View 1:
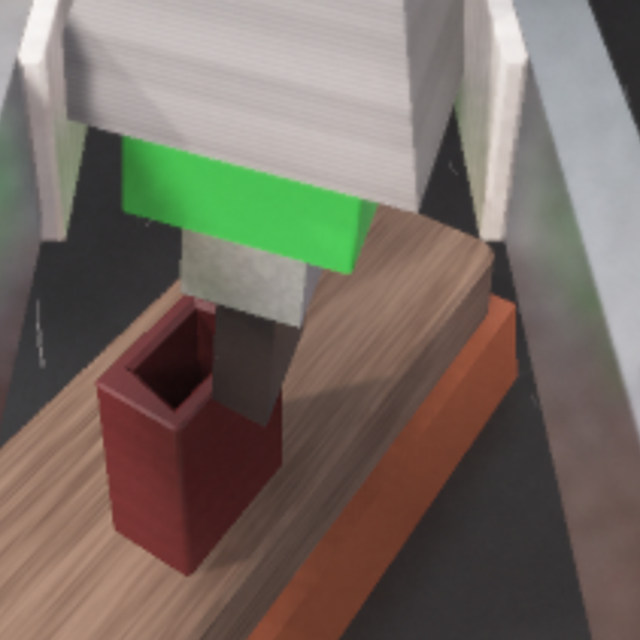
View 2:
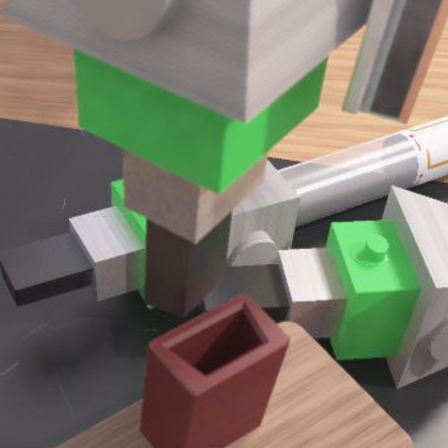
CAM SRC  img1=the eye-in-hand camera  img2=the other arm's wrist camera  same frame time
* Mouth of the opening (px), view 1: (190, 347)
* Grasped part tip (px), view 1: (256, 371)
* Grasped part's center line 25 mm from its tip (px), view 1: (268, 221)
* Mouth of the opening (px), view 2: (220, 340)
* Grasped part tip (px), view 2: (187, 290)
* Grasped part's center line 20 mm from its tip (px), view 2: (194, 196)
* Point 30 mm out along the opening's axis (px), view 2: (251, 210)
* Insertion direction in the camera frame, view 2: [-0.08, 0.53, 0.84]
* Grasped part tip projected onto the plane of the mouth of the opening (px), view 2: (185, 300)
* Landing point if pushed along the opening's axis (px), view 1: (257, 386)
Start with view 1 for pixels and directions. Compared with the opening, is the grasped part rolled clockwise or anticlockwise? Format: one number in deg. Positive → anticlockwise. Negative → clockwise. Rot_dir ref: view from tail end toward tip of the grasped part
17
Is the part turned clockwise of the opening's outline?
No.
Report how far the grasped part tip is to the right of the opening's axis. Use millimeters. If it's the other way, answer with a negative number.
8.0
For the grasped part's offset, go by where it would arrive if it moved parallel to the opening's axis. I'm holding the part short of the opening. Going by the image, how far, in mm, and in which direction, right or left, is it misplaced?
8.0 mm, right
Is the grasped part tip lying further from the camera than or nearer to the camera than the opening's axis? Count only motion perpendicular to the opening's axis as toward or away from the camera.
Nearer
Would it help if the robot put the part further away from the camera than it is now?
Yes
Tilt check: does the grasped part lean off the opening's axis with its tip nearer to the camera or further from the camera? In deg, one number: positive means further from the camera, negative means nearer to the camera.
3
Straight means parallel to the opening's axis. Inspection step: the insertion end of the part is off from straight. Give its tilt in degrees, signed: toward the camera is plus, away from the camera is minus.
-3°
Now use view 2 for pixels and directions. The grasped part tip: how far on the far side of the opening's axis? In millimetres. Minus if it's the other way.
7.6
